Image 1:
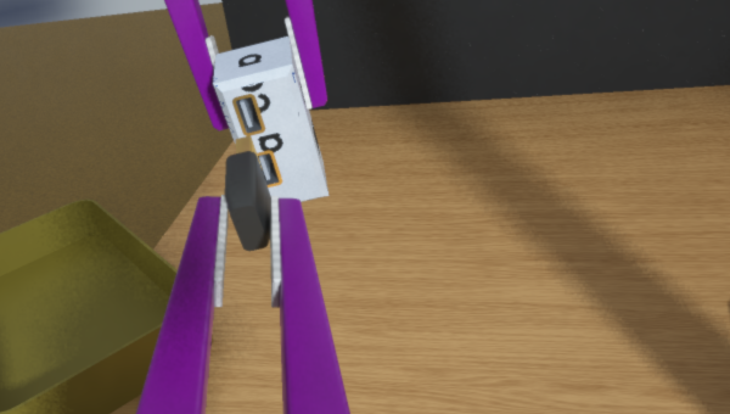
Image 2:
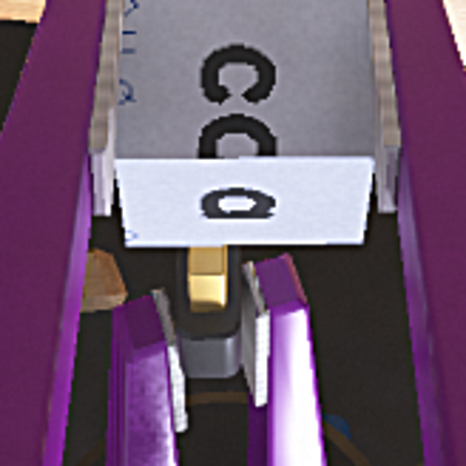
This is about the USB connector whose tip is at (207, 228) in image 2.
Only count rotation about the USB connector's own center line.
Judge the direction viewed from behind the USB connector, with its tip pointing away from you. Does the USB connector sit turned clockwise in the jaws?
no
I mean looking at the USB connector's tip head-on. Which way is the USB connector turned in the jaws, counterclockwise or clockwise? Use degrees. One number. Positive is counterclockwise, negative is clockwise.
-17
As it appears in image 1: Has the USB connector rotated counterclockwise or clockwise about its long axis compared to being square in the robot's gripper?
counterclockwise
